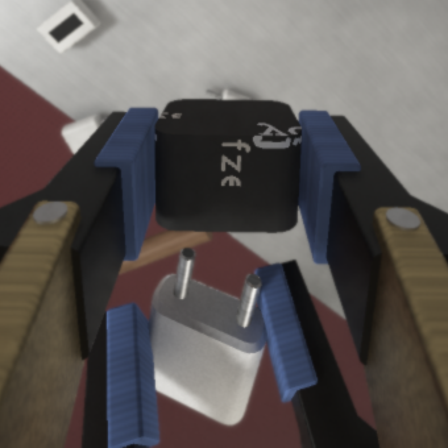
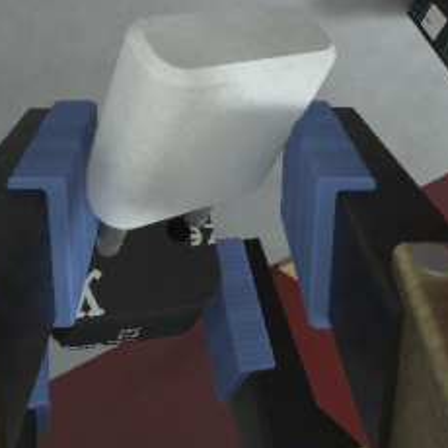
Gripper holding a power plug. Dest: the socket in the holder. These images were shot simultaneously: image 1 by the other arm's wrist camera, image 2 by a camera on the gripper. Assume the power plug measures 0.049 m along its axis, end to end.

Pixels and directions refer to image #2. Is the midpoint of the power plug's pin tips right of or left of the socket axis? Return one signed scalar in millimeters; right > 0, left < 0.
+3
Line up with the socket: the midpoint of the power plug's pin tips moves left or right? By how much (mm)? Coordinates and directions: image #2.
3 mm left
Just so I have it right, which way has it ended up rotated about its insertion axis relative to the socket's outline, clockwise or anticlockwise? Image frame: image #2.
Anticlockwise
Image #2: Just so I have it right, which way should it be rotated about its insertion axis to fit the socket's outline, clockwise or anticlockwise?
Clockwise
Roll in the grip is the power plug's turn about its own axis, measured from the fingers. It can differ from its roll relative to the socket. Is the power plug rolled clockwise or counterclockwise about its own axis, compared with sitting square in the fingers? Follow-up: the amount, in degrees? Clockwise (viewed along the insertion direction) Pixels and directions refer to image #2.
29° counterclockwise
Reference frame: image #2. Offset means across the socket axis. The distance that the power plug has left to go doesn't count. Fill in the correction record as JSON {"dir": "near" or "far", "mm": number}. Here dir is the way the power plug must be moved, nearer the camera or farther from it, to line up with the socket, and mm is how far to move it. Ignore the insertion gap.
{"dir": "far", "mm": 5}
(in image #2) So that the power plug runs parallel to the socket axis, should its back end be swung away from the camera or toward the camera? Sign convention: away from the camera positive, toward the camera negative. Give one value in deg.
-14
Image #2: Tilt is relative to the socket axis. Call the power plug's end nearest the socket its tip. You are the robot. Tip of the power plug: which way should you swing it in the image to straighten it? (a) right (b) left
a
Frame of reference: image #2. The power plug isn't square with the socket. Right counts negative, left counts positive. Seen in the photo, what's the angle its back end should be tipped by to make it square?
4°
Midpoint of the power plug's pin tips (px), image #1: x=220, y=265
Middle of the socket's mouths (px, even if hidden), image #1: x=224, y=198
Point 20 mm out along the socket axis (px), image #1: x=223, y=263
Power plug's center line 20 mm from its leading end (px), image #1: x=208, y=317
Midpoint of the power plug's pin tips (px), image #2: x=152, y=232
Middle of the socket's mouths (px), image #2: x=136, y=234
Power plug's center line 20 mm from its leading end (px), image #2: x=183, y=165
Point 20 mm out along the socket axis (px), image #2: x=147, y=194
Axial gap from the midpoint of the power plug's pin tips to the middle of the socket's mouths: 16 mm
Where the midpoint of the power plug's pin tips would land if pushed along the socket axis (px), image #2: x=142, y=262
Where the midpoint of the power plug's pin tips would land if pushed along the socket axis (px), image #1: x=221, y=210
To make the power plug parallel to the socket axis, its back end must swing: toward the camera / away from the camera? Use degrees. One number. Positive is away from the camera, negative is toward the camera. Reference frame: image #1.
-11
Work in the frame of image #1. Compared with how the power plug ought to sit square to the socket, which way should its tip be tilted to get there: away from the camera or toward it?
Away from the camera
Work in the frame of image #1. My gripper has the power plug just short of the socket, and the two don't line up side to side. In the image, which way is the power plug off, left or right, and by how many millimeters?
Left, 1 mm
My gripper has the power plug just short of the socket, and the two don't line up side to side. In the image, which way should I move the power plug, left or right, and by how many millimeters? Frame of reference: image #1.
Right, 1 mm
